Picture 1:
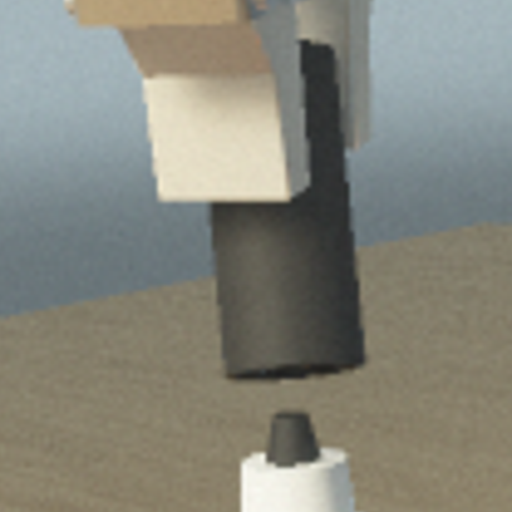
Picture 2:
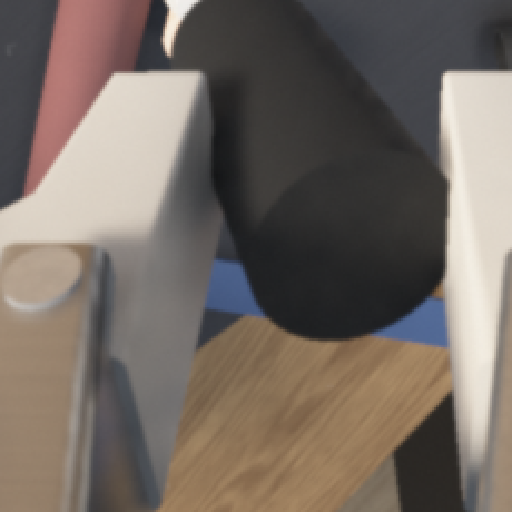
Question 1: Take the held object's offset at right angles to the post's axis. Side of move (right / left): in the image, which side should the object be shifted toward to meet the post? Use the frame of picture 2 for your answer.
Left
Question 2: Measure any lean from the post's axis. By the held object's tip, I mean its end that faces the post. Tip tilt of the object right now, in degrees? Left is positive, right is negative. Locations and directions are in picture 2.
+14°
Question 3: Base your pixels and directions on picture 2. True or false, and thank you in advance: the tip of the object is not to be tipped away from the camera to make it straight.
True
